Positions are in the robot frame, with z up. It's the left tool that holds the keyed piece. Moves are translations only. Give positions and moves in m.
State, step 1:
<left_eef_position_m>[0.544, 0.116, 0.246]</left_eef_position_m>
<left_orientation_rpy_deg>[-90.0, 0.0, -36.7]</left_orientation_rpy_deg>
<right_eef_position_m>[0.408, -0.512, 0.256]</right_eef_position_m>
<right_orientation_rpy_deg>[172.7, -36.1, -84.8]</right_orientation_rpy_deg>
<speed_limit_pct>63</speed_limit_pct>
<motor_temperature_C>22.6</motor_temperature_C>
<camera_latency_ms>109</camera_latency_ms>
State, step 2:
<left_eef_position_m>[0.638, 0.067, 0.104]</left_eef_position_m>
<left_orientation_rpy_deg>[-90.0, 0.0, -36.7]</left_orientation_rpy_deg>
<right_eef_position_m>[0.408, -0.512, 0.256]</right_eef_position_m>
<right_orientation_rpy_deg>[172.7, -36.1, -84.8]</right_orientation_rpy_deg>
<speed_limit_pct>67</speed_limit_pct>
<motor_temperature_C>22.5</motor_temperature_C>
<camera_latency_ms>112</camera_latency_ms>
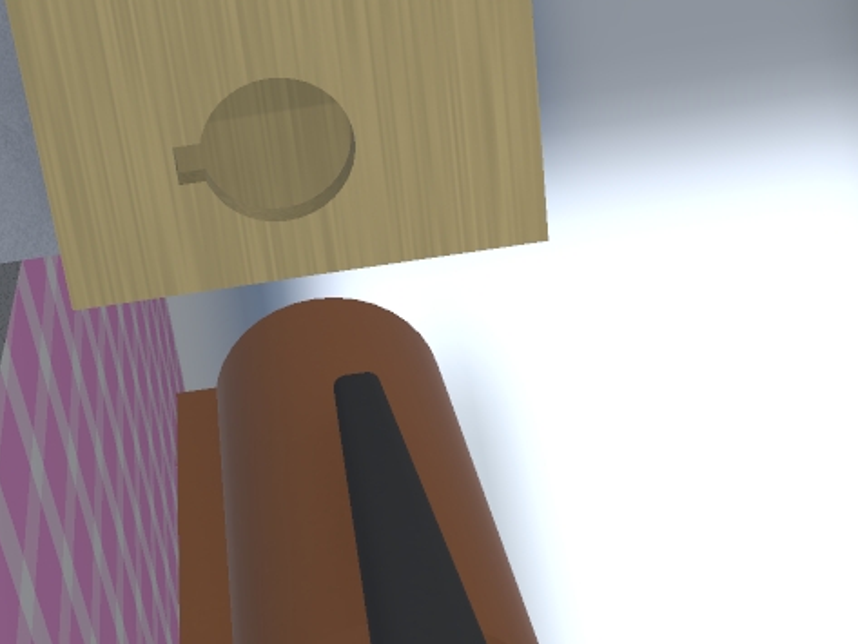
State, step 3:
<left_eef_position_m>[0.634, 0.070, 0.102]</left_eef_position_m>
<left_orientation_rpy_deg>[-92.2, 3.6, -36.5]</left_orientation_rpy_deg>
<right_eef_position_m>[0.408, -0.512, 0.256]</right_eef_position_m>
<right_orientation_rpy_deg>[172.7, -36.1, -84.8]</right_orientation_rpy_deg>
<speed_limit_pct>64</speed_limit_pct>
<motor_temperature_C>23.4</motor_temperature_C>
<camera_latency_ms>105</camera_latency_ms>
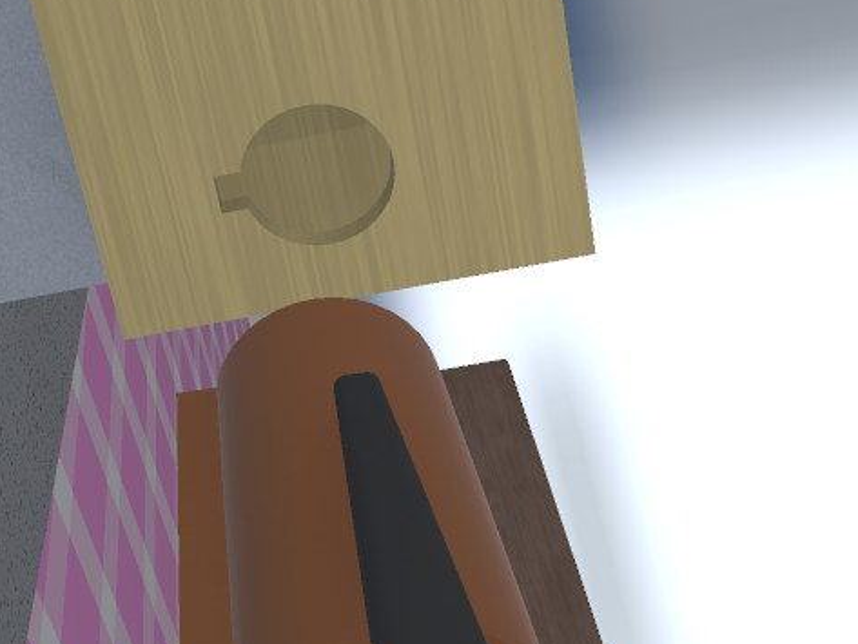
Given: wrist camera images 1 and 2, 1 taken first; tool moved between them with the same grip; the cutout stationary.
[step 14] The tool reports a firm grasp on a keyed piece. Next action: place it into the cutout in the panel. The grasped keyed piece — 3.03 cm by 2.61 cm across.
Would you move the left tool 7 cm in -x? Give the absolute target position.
[0.564, 0.070, 0.102]
